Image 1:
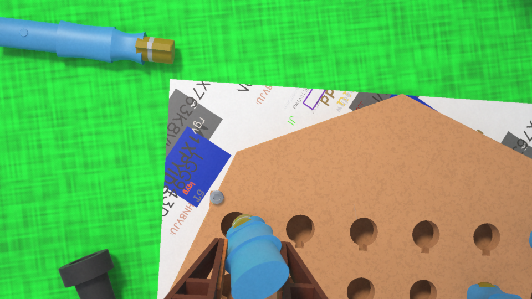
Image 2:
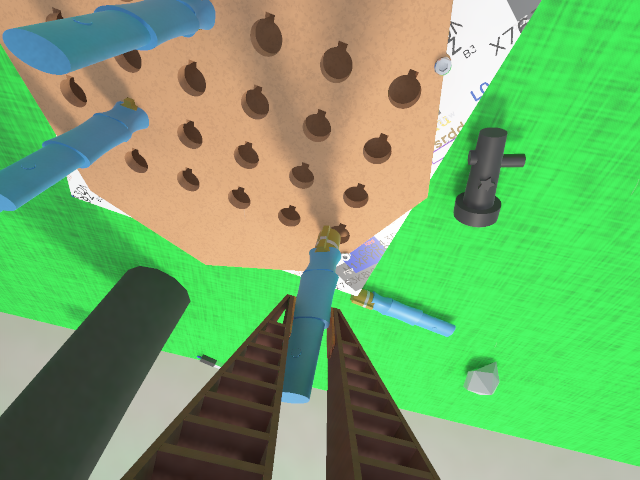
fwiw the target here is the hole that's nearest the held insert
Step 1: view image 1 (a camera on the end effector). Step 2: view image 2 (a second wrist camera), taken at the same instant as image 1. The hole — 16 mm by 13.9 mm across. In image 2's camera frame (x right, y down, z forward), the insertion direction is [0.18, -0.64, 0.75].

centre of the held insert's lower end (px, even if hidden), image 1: (245, 228)
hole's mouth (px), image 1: (235, 226)
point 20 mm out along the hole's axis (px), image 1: (236, 232)
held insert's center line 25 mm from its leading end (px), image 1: (248, 237)
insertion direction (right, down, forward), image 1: [-0.08, 0.01, 1.00]
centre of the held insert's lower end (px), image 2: (329, 236)
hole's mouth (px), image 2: (338, 235)
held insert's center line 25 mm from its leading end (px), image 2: (322, 266)
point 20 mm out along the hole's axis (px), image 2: (333, 257)
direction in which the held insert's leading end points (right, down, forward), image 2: [0.18, -0.64, 0.75]
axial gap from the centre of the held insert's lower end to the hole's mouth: 0.43 cm
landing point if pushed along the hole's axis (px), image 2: (330, 232)
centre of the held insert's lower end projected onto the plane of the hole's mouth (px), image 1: (245, 227)
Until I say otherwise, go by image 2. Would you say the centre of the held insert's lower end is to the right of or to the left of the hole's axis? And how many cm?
left, 0.47 cm
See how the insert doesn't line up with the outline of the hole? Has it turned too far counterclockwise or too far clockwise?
counterclockwise
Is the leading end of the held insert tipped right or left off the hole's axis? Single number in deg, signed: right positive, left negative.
0
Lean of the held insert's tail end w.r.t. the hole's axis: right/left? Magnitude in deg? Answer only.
0°
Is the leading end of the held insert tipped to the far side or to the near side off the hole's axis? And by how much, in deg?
0°
